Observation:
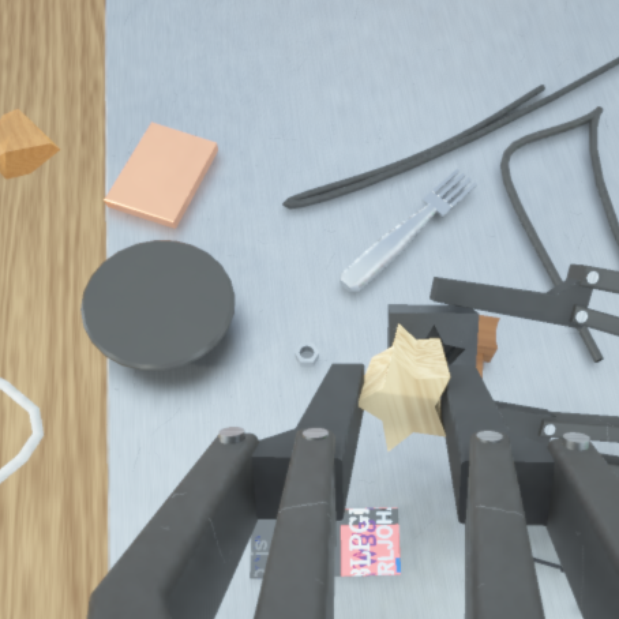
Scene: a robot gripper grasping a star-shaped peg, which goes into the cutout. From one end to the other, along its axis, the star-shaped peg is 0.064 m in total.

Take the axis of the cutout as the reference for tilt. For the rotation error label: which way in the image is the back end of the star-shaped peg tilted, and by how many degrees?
Left, 3.6°
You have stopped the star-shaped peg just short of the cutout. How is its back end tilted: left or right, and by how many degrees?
Left, 3.6°
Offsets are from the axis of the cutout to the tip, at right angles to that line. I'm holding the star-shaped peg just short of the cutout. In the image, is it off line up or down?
up
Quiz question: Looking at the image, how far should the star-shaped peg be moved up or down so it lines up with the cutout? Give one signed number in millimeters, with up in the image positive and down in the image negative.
-3.8 mm
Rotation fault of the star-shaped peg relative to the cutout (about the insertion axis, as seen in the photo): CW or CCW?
CCW
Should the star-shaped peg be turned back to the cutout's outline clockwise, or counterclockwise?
clockwise
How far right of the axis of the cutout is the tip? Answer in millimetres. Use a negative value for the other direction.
-9.9
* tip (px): [408, 358]
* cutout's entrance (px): [432, 359]
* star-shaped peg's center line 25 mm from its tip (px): [407, 373]
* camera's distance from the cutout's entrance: 22.5 cm
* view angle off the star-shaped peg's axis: 9.8°
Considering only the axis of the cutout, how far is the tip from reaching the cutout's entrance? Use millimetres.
Can't tell exactly from nearly end-on: probably 15 to 39 mm. A side view would settle it.
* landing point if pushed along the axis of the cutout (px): [405, 348]
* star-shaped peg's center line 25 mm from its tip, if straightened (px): [413, 374]
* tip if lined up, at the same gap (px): [437, 370]
